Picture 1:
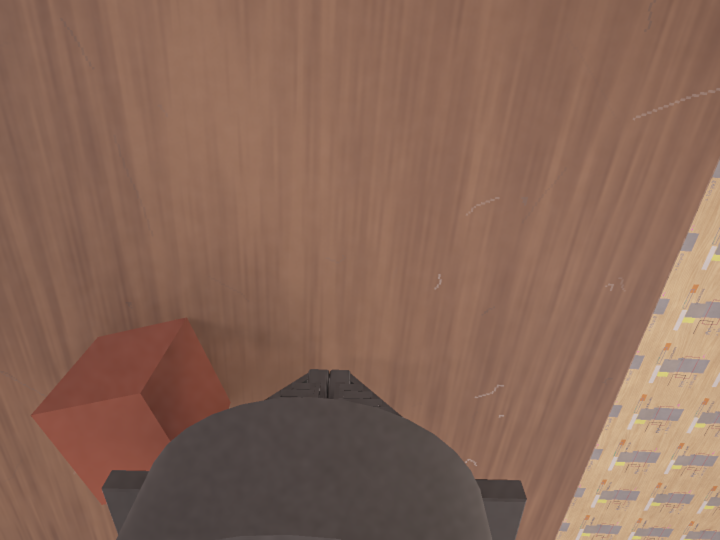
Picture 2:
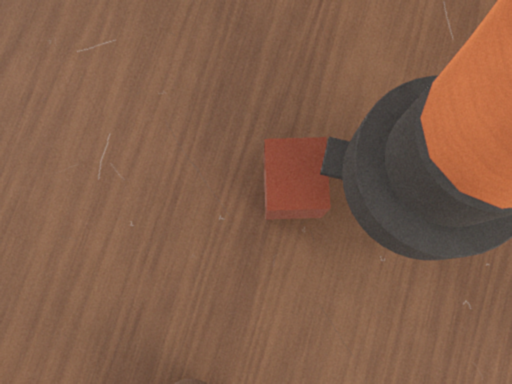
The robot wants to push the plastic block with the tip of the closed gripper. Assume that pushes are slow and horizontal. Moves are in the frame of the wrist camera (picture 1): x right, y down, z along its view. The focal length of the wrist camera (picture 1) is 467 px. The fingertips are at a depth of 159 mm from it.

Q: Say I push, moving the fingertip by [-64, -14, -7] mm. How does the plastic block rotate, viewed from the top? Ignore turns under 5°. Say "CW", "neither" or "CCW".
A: CCW

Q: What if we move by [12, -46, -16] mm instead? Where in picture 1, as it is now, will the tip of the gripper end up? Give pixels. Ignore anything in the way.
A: [366, 239]

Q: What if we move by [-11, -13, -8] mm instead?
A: [294, 344]
